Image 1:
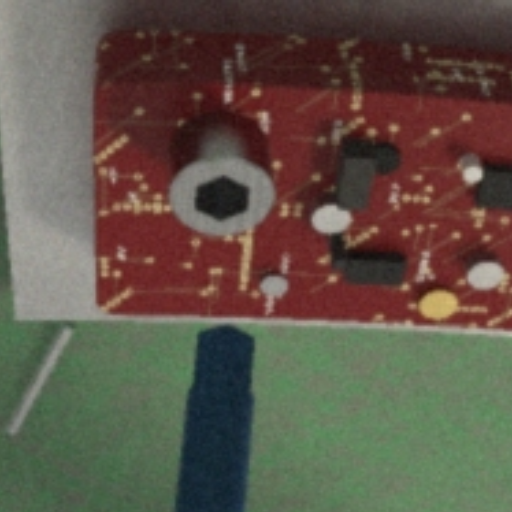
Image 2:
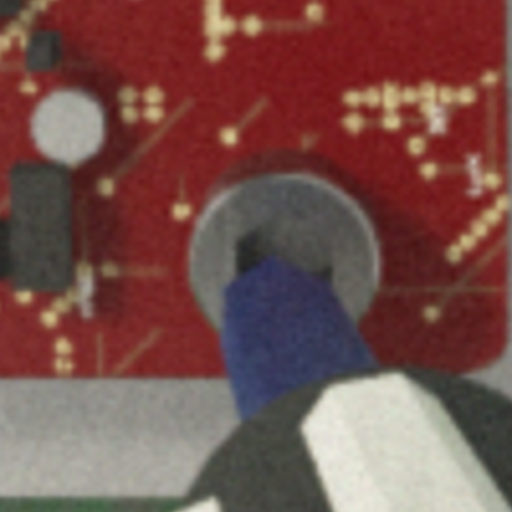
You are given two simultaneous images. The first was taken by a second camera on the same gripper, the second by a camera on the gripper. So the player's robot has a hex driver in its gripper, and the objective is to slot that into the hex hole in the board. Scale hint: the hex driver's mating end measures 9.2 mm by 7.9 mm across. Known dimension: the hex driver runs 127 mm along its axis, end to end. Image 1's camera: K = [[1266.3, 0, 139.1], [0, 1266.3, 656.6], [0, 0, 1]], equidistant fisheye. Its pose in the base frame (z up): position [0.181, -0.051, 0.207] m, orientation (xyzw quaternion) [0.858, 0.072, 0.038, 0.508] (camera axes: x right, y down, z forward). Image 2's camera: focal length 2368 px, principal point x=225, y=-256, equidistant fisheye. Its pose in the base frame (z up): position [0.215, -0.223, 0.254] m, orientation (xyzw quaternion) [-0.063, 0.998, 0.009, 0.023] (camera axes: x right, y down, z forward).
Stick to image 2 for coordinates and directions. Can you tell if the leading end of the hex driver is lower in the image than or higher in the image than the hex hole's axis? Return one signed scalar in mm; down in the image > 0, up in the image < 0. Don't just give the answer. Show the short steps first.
Tip at x=276, y=314, hex hole at x=283, y=266
Gap along the axis ≈ 27.6 mm
Pushed straight in, it lands at x=285, y=232
Its miss has a component of 34.0 px up in the image
Scale that way ≈ 11.42 px/mm
Offset = 34.0 / 11.42 = 3.0 mm
Answer: -3.0

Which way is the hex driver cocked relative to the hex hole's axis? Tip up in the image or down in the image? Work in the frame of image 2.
Down

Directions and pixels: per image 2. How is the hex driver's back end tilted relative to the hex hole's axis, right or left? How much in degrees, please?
6° right
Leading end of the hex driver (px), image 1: x=226, y=341
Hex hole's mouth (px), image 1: x=222, y=198
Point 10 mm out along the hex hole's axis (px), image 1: x=224, y=242
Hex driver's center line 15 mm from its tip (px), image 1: x=217, y=427
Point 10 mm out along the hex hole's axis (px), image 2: x=280, y=295
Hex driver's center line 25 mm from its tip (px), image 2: x=305, y=384
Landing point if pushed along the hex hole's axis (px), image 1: x=219, y=213
